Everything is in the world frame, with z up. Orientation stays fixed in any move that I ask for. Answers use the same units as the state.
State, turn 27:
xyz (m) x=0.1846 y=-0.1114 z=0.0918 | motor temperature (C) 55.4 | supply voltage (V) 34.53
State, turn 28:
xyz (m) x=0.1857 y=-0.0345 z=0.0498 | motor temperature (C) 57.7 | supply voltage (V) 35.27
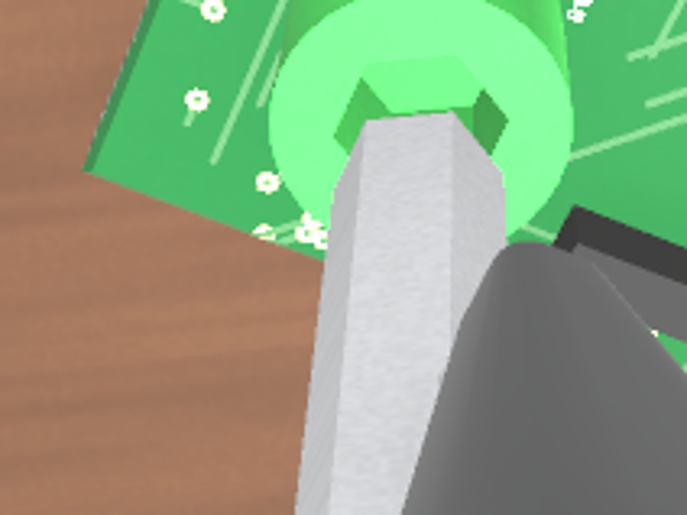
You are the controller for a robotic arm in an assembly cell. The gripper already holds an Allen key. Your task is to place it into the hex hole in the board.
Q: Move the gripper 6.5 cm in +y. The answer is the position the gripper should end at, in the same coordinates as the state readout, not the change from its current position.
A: x=0.1857 y=0.0305 z=0.0498
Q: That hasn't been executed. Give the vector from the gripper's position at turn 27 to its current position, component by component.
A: x=0.0011 y=0.0769 z=-0.0420
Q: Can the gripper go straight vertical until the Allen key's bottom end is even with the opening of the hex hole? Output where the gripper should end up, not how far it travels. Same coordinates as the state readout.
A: x=0.1857 y=-0.0345 z=0.0440
